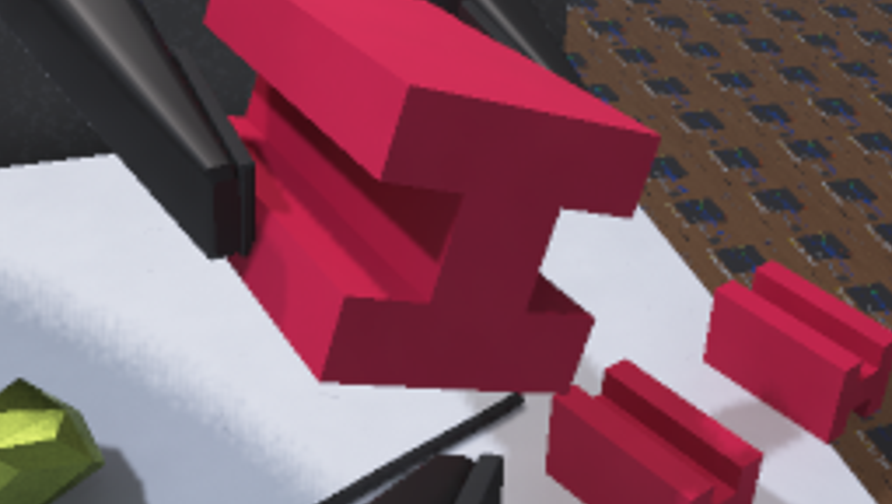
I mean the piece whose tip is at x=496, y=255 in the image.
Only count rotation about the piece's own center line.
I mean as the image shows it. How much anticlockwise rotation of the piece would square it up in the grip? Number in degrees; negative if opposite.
20.5
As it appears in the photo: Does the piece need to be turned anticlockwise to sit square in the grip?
yes
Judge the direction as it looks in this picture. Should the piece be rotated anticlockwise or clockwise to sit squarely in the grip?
anticlockwise
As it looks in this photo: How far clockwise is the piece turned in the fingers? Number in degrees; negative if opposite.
20.5
